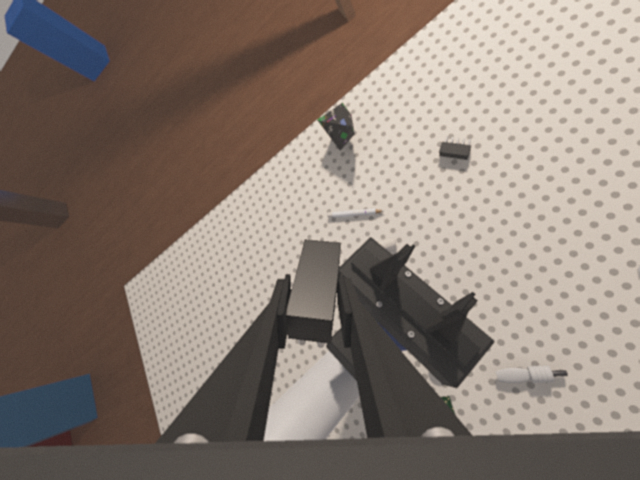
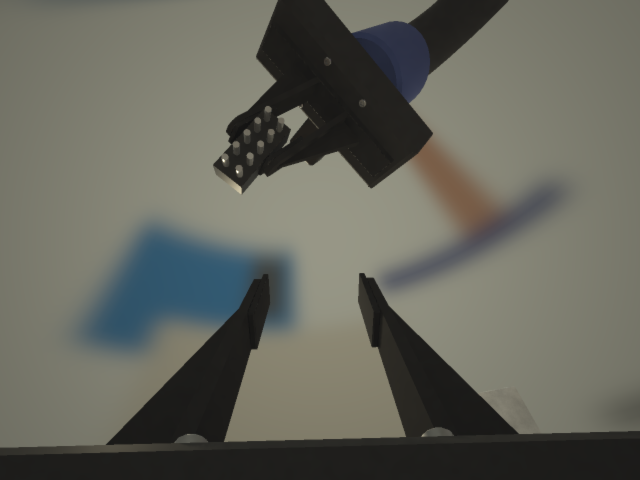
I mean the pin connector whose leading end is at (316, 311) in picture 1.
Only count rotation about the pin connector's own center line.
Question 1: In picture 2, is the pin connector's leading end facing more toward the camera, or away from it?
toward
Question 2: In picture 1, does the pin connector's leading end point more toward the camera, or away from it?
away
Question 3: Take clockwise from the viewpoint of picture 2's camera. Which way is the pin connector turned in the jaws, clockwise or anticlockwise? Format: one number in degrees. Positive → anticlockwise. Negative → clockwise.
9
